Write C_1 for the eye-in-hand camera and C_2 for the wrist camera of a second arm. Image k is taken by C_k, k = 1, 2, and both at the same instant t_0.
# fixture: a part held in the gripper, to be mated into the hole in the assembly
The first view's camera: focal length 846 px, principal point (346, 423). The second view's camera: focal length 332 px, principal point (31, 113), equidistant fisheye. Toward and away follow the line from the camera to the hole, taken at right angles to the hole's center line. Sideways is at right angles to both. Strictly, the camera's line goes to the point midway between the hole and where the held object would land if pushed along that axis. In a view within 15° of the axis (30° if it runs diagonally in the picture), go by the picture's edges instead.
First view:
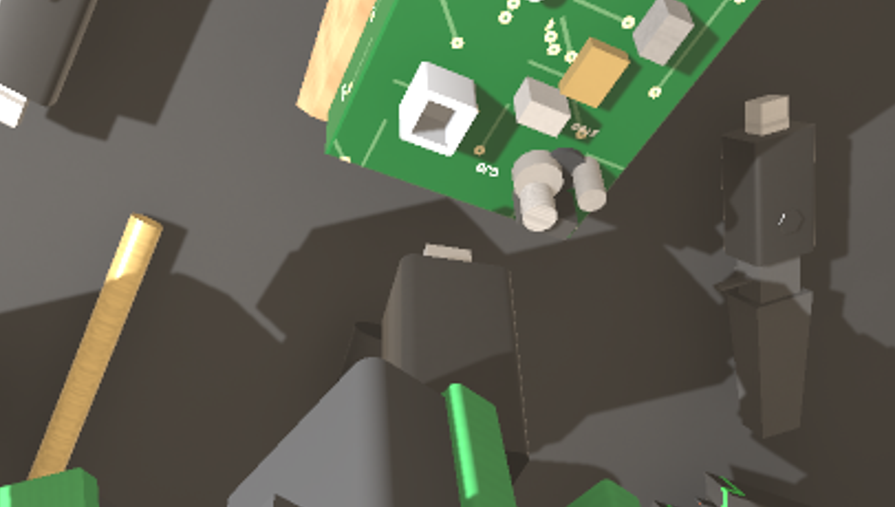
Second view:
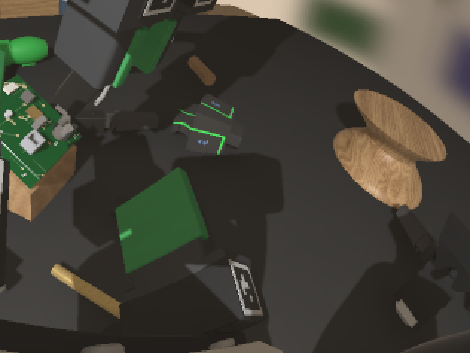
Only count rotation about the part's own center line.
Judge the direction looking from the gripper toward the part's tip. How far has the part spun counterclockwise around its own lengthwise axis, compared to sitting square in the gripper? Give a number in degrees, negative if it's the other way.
27
